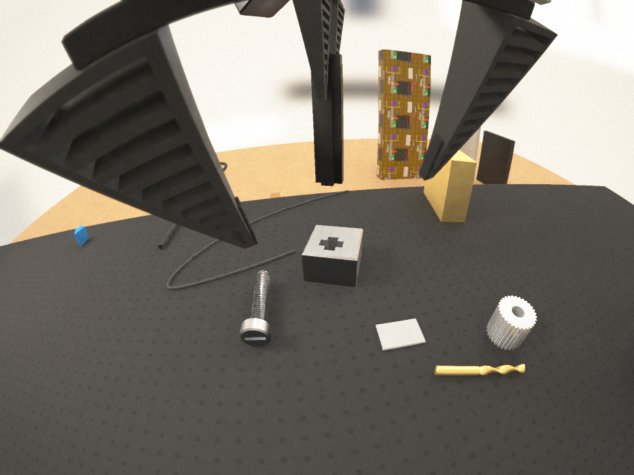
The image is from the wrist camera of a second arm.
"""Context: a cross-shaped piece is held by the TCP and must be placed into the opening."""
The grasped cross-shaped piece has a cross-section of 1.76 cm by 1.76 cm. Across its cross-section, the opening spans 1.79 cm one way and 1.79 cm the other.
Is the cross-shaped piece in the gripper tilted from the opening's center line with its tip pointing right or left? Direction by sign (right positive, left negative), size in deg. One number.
0

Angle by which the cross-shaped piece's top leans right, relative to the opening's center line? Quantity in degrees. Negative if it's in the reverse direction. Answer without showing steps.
0

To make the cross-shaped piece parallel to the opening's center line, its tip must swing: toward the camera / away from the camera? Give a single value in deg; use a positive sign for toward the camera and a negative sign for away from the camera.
0
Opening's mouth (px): (331, 243)
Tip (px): (329, 181)
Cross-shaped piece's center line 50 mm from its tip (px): (328, 105)
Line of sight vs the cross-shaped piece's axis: 70°
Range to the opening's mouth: 19.9 cm
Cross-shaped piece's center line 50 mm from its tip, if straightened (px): (327, 105)
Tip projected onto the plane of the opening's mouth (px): (331, 243)
